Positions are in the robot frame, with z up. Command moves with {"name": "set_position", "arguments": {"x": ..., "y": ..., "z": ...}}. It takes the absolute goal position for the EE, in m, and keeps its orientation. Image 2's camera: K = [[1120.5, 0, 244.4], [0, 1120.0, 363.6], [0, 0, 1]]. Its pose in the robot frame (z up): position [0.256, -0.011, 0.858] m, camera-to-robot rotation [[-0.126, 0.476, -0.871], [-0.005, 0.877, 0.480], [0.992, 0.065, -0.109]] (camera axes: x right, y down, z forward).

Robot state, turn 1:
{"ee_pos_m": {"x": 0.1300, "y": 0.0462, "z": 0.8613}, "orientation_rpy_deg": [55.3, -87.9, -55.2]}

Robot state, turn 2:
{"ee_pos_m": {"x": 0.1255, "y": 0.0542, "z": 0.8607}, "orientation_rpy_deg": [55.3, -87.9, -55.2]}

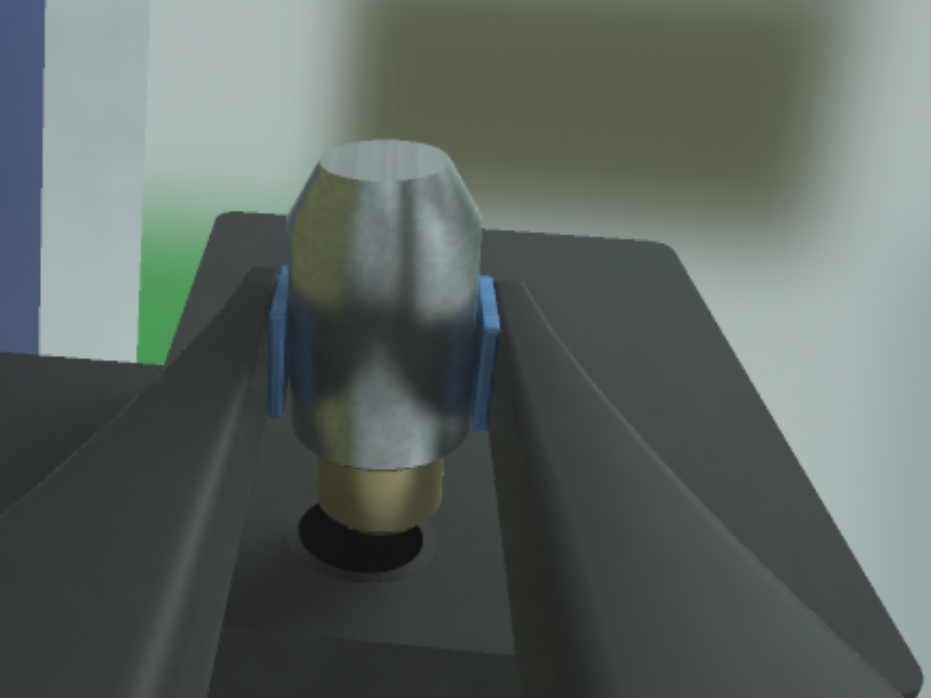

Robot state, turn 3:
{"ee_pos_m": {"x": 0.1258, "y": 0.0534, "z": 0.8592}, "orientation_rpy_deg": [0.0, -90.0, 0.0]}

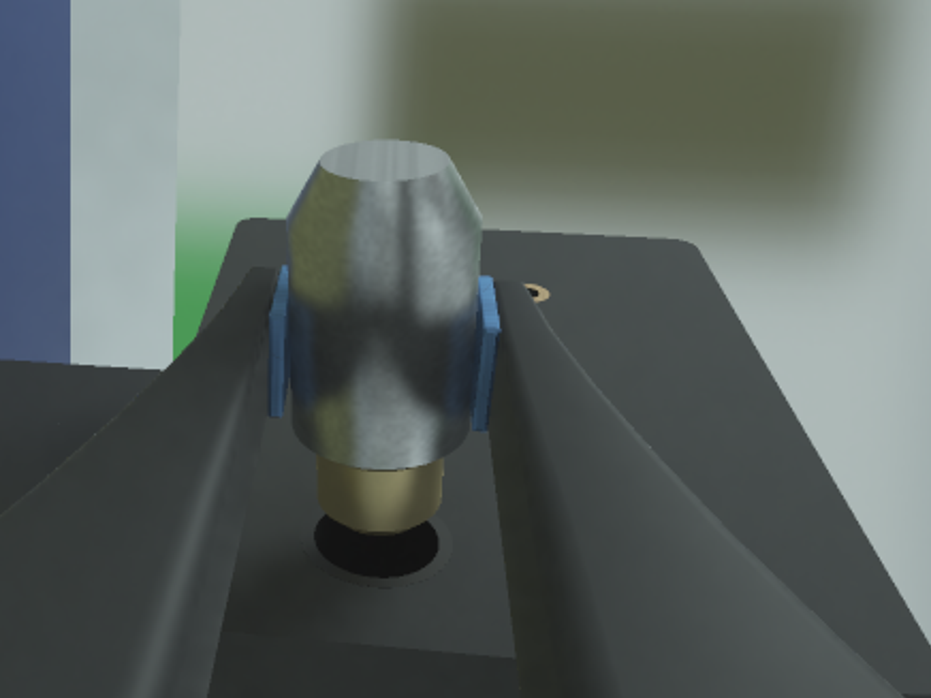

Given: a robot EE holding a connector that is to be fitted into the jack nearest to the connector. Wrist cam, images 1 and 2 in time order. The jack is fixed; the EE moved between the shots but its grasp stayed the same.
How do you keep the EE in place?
{"name": "set_position", "arguments": {"x": 0.1258, "y": 0.0534, "z": 0.8592}}

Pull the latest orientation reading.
[0.0, -90.0, 0.0]

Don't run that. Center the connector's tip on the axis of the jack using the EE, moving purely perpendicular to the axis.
{"name": "set_position", "arguments": {"x": 0.1258, "y": 0.0534, "z": 0.8592}}
